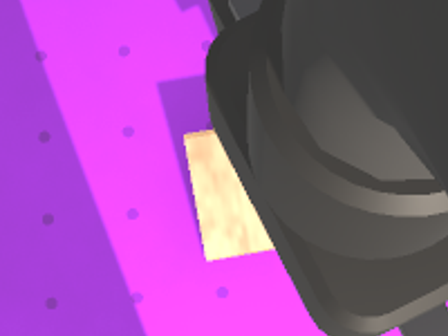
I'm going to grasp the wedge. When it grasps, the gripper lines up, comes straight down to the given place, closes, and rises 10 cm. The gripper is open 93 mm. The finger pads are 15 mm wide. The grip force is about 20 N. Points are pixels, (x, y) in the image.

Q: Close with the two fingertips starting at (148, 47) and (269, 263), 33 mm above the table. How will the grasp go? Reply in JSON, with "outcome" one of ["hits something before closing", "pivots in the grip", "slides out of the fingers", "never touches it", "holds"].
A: {"outcome": "never touches it"}
